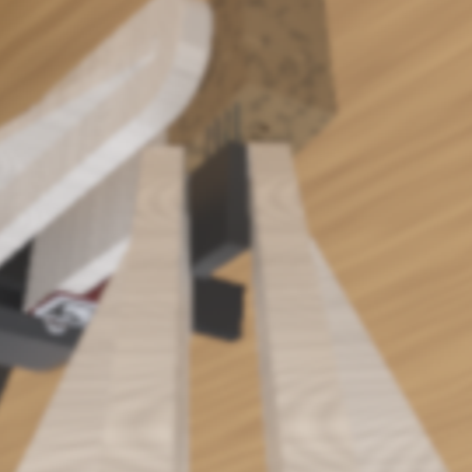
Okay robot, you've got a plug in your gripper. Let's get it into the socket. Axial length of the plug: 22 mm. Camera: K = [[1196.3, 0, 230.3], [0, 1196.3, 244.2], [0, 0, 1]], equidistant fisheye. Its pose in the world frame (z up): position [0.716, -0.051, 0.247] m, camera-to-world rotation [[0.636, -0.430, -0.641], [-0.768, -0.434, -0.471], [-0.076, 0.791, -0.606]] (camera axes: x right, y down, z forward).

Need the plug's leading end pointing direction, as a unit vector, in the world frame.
[0.14, 0.18, -0.97]
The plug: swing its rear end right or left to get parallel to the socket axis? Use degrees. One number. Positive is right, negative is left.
4
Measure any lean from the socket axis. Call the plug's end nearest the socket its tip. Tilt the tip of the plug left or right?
Left
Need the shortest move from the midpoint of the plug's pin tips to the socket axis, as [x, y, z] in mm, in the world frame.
[-3.5, -8.0, -1.3]
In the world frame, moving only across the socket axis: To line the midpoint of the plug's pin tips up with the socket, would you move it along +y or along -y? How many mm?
-y, 8 mm
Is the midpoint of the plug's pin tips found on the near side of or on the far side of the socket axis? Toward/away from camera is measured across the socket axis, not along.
near side
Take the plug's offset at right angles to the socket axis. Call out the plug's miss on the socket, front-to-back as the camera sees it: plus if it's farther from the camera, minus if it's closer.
-8 mm
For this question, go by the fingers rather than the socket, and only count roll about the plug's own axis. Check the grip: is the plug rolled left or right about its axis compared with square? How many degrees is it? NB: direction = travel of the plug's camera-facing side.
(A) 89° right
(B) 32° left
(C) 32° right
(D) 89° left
C
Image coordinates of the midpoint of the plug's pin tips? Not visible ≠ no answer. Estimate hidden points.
x=221, y=114
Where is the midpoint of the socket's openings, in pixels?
x=249, y=143
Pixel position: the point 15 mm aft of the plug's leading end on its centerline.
x=217, y=214
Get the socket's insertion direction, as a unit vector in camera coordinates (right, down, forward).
[-0.04, -0.85, 0.52]
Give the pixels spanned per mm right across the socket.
7.1
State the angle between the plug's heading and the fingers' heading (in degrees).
38°
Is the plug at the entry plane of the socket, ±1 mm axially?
yes
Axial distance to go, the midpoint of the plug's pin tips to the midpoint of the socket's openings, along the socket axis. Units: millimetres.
1 mm
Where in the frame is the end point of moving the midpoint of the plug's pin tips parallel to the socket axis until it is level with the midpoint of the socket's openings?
x=221, y=109
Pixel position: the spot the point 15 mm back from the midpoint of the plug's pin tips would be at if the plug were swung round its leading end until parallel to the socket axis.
x=225, y=207
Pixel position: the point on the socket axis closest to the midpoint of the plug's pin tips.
x=250, y=148
